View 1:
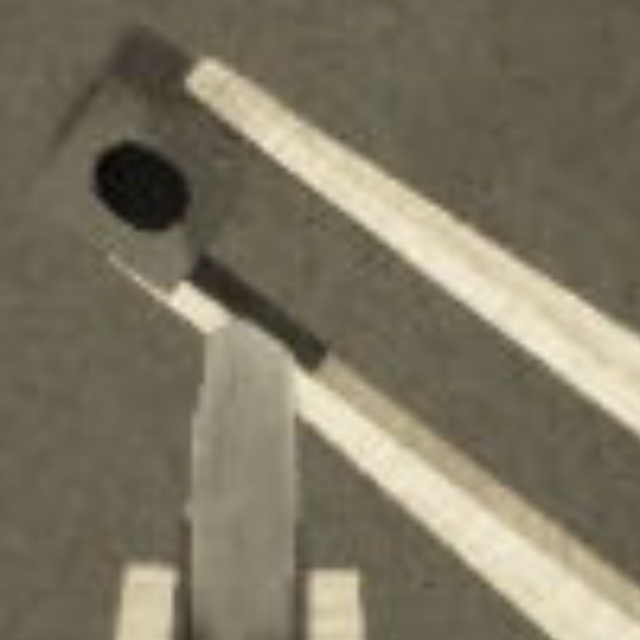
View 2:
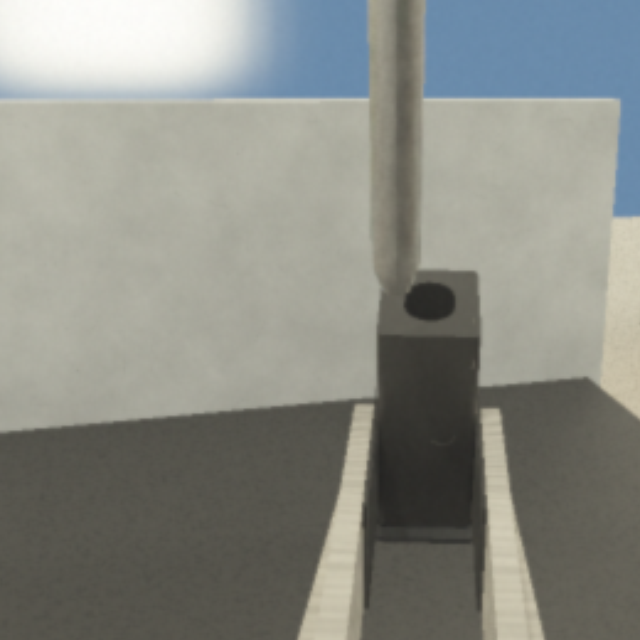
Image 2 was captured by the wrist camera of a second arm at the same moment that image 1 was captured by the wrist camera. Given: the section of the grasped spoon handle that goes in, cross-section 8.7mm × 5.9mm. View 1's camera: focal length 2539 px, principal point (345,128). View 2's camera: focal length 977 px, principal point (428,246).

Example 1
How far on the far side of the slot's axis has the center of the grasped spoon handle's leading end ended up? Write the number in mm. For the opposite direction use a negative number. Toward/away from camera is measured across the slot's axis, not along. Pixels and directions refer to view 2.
-16.1
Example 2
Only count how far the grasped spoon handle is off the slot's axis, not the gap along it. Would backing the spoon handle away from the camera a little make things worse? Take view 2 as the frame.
No
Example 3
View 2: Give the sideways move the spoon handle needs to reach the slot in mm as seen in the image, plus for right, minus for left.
+4.5 mm
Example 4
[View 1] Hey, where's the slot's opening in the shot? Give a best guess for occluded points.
(141,187)
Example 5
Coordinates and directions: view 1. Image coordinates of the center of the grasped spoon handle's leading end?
(249,350)
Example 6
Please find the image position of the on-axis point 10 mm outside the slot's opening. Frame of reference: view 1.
(135,205)
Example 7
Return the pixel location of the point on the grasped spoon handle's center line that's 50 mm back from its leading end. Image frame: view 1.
(244,509)
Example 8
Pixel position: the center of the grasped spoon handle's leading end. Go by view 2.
(395,284)
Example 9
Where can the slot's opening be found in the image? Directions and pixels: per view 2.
(429,301)
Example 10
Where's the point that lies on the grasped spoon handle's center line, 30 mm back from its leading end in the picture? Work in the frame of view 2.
(396,48)
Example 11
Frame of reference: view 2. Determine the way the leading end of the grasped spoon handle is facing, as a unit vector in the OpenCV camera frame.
[-0.02, 0.86, 0.50]
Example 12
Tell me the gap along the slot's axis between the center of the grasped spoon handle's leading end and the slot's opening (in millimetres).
13.1 mm
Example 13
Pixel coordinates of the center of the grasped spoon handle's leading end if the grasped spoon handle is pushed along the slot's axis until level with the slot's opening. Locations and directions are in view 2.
(395,369)
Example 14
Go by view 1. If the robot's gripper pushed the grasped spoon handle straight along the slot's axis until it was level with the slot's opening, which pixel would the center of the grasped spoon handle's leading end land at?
(250,319)
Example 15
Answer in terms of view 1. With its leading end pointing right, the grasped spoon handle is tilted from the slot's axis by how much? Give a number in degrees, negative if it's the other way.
0
